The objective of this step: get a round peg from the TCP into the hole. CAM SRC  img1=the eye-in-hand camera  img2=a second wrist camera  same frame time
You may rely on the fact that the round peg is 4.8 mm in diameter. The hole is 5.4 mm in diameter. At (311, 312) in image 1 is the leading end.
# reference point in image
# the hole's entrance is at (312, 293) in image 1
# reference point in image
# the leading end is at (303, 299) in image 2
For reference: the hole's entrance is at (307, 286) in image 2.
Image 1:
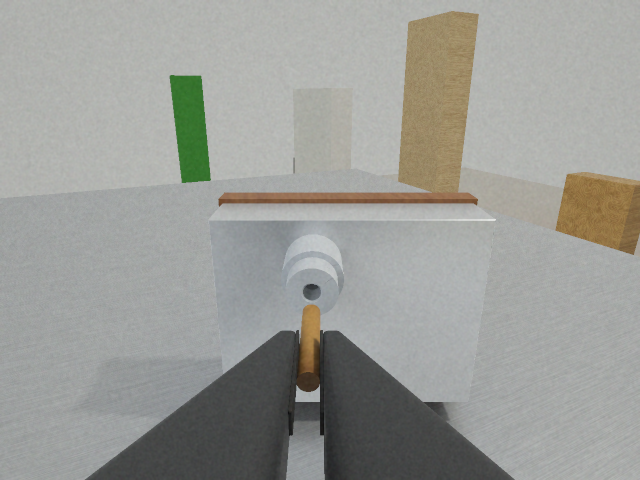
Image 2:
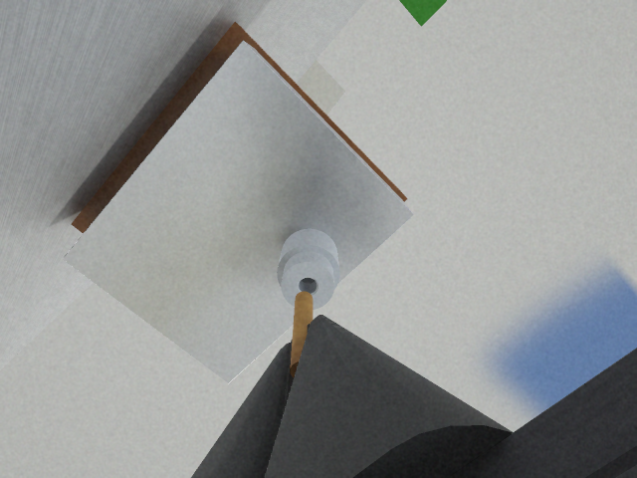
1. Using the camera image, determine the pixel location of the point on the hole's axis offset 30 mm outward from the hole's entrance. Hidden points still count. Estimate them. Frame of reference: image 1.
(309, 354)

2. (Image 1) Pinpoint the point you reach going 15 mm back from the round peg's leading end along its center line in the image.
(310, 342)

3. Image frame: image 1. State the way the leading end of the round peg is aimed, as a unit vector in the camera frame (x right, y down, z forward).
[0.00, -0.31, 0.95]

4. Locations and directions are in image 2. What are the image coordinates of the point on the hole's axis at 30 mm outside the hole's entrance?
(304, 346)

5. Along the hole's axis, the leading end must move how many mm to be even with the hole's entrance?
9.3 mm

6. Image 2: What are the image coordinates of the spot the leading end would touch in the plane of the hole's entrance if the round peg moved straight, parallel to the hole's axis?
(305, 284)

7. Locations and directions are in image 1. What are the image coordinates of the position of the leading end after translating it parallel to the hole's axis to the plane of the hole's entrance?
(312, 296)

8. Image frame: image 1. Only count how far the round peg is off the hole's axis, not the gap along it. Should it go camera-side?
Yes.

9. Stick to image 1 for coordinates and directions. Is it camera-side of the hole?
No.

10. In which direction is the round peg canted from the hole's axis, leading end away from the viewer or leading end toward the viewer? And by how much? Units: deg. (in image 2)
1° toward
